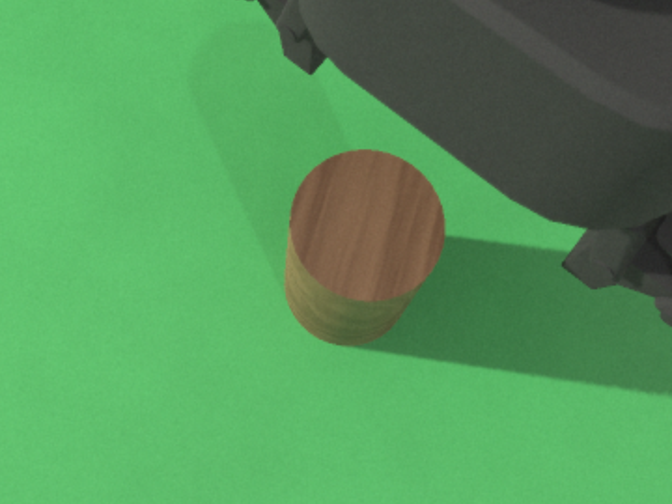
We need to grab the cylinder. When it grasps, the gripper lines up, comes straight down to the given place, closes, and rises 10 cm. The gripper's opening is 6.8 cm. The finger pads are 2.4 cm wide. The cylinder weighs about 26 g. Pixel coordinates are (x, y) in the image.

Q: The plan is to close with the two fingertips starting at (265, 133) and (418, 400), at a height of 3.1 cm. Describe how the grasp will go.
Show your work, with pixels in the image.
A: Way in: clear.
The fingers overlap it by 2.6 cm from their tips.
Width at the pads: 3.1 cm
Once gripped, the pads press on it head-on.
Weight: about 26 g
Center of mass: (355, 256), 0.5 cm horizontally from the middle of where it's gripped
The pads can hold that.
Answer: It's held firmly, and lifts cleanly.
